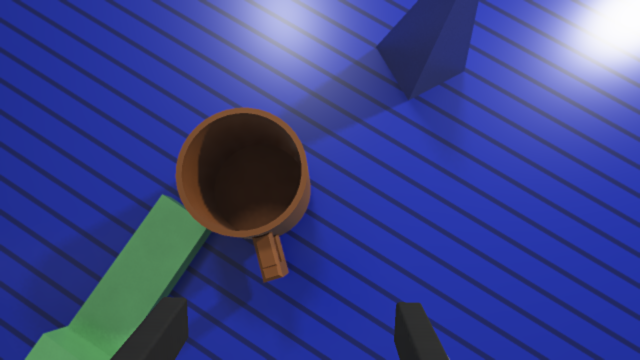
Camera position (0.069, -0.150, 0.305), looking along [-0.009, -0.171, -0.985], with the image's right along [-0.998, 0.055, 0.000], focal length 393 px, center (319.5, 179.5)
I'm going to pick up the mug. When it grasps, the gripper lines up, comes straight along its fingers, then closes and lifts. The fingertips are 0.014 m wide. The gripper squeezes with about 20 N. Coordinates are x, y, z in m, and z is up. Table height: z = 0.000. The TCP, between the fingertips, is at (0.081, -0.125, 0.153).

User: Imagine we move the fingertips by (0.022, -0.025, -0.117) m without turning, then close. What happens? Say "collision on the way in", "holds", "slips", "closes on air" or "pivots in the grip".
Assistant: holds

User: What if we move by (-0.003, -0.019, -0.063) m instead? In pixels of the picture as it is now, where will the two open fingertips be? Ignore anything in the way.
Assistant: (233, 260) and (376, 263)

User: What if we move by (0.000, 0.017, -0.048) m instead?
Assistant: (221, 338) and (379, 341)

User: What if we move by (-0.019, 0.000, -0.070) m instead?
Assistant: (265, 293) and (404, 296)

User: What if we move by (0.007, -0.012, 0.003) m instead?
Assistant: (166, 287) and (373, 292)
